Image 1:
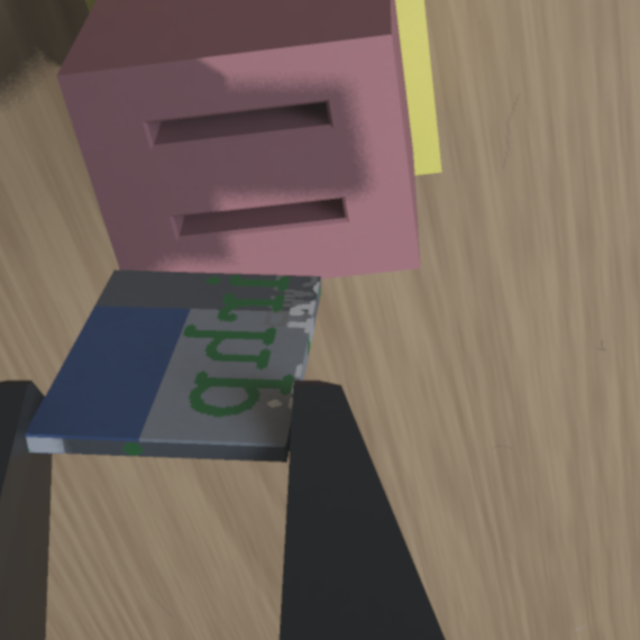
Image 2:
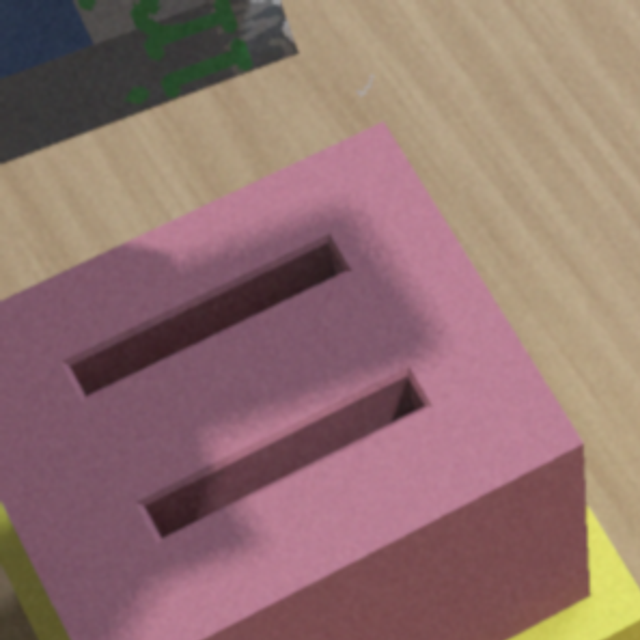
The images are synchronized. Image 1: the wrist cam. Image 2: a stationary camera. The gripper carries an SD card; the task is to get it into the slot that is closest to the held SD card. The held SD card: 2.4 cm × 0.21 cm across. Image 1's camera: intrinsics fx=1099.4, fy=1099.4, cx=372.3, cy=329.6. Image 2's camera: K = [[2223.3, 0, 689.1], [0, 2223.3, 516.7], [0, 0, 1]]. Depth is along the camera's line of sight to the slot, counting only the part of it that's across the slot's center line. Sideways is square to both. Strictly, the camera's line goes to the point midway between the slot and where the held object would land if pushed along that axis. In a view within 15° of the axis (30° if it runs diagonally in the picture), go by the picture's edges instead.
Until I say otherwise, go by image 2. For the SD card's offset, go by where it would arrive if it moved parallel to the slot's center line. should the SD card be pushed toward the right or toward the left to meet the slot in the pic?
toward the left
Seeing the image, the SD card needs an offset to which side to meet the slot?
The left
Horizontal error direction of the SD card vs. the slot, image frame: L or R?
R
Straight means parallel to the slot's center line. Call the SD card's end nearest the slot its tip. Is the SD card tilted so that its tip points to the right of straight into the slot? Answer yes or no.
yes
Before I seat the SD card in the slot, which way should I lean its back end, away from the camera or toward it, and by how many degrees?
Toward the camera, by 6 degrees.
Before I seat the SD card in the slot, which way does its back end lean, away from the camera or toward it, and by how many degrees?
Away from the camera, by 6 degrees.
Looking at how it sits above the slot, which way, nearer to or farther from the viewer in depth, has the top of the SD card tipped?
Away from the viewer
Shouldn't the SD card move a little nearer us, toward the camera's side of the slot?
No
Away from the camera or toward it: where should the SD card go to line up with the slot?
Away from it
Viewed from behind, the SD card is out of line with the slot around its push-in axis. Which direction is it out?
Clockwise
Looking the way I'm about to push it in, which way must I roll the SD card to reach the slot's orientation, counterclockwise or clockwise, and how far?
Counterclockwise, 7°.
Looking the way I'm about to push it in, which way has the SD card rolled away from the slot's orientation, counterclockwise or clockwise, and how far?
Clockwise, 7°.
